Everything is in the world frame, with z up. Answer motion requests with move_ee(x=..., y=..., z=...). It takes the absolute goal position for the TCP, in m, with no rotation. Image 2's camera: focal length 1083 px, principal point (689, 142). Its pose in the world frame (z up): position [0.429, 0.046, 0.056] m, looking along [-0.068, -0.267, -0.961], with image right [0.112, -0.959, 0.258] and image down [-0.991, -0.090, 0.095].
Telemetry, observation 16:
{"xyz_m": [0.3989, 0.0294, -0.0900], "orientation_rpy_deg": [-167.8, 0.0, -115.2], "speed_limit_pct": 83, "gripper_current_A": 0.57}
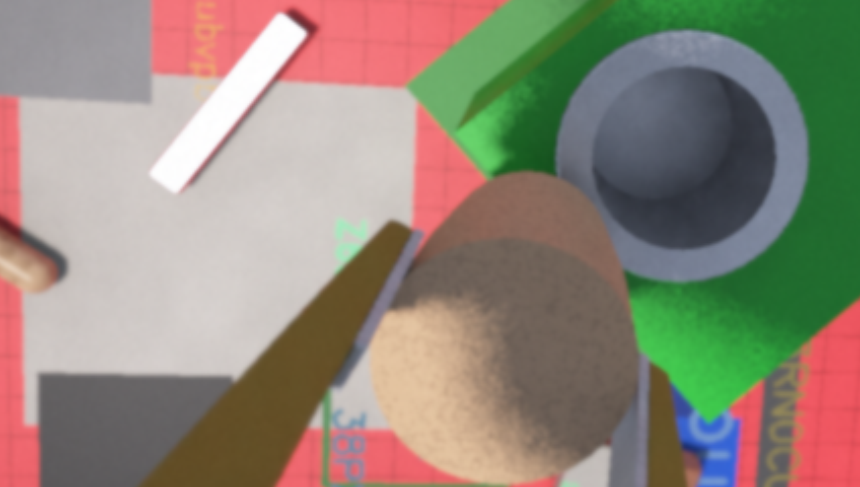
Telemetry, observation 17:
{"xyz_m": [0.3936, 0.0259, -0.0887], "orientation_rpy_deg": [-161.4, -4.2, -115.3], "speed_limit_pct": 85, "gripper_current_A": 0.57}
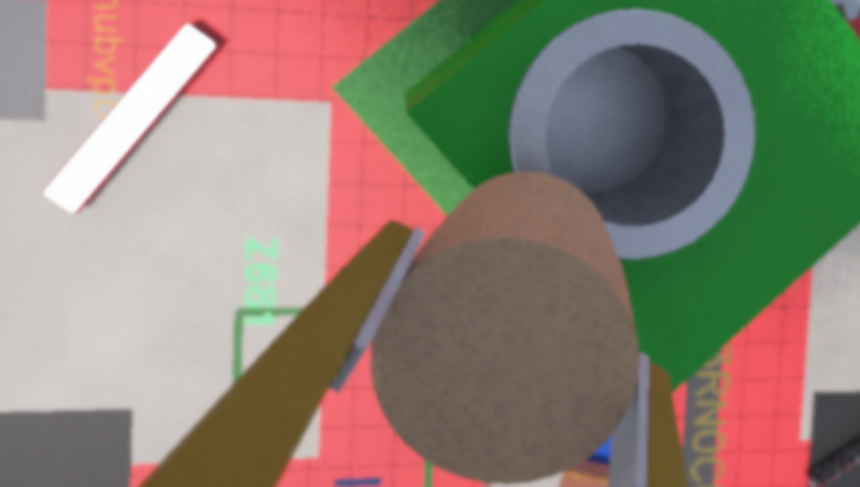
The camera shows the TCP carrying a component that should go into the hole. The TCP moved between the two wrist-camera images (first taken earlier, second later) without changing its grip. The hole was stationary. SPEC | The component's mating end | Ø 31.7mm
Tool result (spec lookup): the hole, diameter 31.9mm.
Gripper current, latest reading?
0.57 A
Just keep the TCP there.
move_ee(x=0.3936, y=0.0259, z=-0.0887)
